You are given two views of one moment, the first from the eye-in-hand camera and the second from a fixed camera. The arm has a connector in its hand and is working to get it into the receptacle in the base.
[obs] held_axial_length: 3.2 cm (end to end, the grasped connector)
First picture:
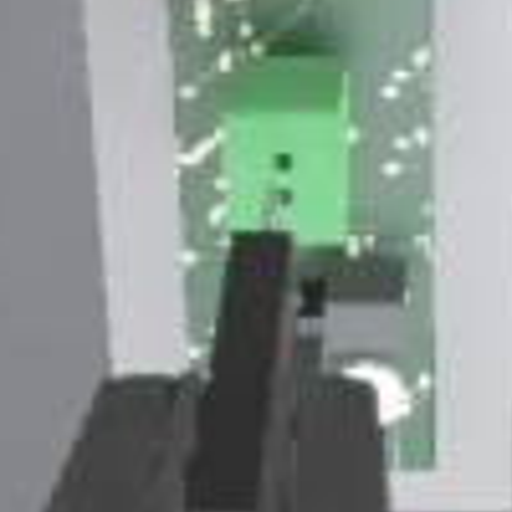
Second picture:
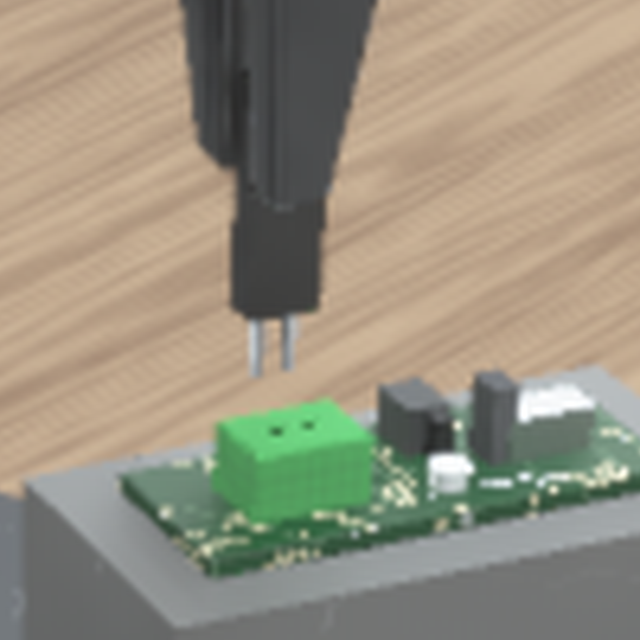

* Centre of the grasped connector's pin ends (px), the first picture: (273, 208)
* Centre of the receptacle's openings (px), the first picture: (282, 181)
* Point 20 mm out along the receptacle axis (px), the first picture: (257, 367)
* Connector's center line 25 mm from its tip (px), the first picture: (236, 469)
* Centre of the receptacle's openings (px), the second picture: (294, 426)
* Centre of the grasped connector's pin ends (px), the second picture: (271, 372)
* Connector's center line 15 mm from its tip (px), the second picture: (277, 235)
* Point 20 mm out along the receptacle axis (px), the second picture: (302, 245)
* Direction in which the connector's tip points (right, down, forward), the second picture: [0.06, 0.85, 0.53]
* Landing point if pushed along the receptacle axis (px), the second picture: (269, 431)
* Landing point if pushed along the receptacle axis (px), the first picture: (281, 152)

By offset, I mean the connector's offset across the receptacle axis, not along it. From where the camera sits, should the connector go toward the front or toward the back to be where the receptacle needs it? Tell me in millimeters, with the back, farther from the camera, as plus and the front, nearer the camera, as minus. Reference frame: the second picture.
+1.3 mm

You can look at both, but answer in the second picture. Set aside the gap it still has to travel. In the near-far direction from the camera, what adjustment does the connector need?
Move it farther from the camera.

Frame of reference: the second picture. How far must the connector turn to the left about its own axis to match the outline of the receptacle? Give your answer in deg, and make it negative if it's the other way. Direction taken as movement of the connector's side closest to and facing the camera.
0

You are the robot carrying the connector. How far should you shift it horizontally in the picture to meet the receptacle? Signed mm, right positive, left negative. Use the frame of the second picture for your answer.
+2.5 mm

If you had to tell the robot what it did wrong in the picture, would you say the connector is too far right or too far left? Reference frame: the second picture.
I'd say it's too far left.

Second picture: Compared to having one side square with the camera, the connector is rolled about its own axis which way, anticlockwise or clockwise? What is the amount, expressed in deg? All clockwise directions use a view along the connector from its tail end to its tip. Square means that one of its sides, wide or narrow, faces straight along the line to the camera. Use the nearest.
Can't tell exactly from this view: somewhere between 12 degrees anticlockwise and 78 degrees anticlockwise. A closer look or another angle would help.
